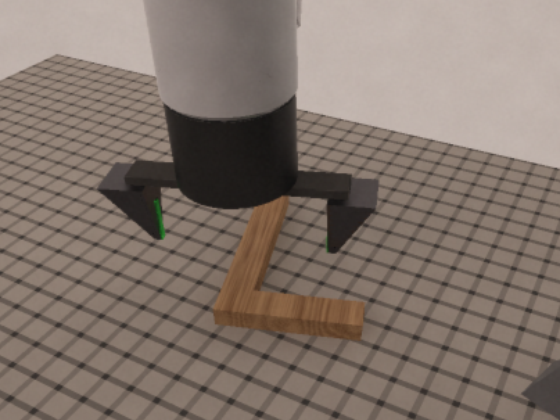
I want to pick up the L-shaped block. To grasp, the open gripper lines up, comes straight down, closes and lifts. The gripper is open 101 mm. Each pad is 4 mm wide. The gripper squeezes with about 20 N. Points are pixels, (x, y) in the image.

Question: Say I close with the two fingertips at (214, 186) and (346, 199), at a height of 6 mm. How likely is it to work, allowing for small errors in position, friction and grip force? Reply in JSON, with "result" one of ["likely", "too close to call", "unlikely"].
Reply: {"result": "too close to call"}
